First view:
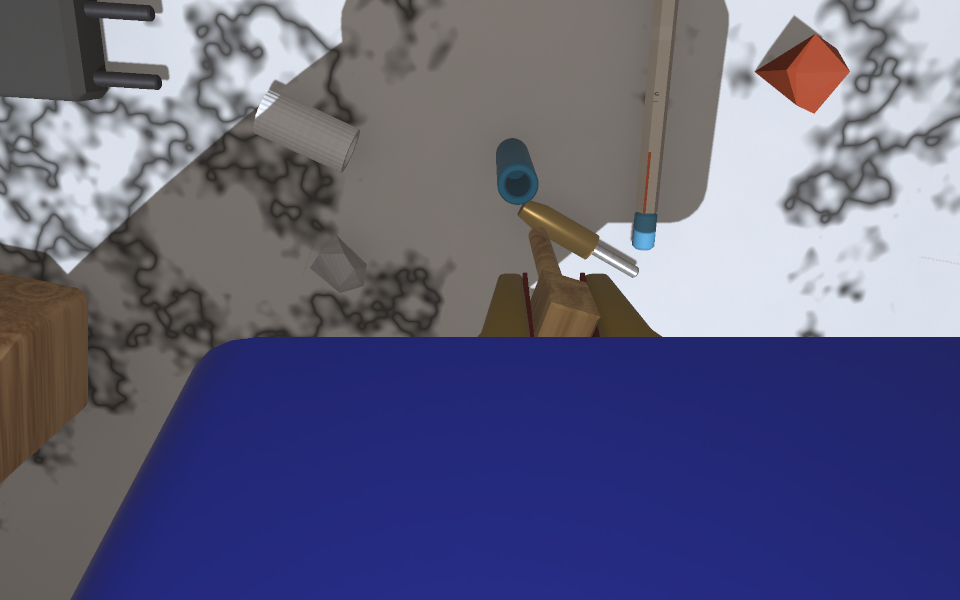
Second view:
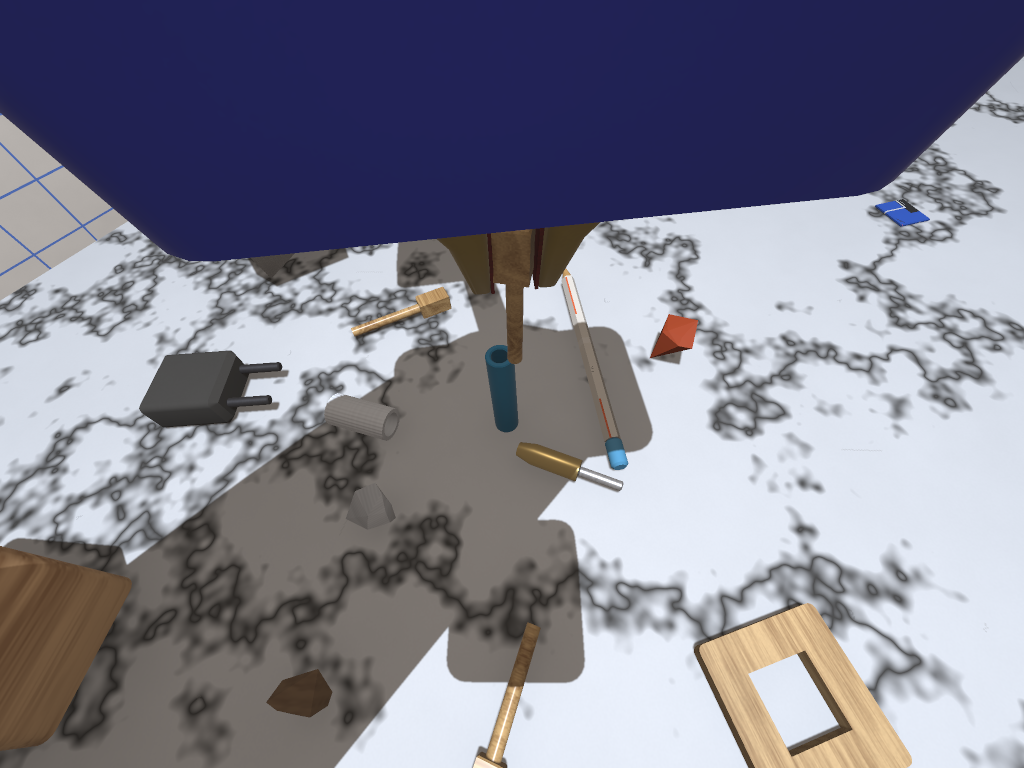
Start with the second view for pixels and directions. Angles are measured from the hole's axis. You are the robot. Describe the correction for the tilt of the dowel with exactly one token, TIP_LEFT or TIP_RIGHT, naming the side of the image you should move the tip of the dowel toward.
TIP_RIGHT
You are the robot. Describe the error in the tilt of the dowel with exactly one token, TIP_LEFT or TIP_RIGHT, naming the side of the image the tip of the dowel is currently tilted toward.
TIP_LEFT
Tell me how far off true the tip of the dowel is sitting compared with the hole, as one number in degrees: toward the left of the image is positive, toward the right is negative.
2°
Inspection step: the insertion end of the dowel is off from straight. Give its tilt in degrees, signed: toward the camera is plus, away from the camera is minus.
-3°
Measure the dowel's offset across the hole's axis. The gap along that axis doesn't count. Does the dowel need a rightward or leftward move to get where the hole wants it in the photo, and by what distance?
Leftward, 5 mm
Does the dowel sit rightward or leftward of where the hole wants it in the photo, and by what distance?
Rightward, 5 mm
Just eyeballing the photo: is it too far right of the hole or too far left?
It's too far right.
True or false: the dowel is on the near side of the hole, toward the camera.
True
